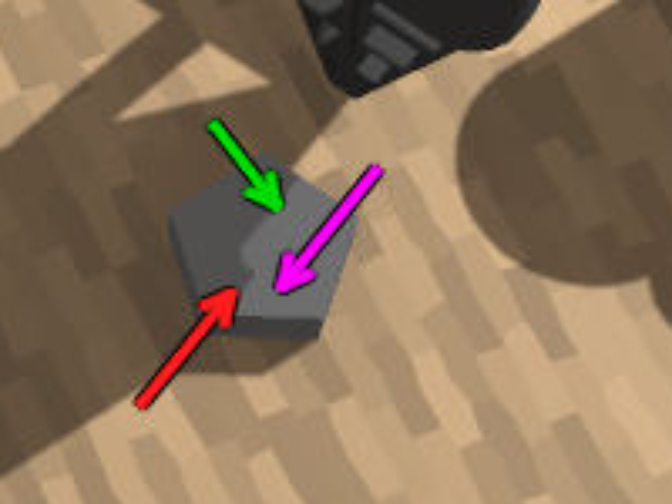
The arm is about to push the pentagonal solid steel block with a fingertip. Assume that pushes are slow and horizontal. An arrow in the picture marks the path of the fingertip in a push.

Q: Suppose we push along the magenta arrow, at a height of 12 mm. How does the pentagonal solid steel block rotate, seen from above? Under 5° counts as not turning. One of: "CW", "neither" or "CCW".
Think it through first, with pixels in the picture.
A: The push goes from (375, 170) to (282, 286).
In the picture, it goes mostly down.
The center of mass is at (262, 253). Projected to the push's height, it's at (263, 247).
The push's line passes right of the center of mass.
Pushing down, right of the center of mass, turns it clockwise.
Answer: CW
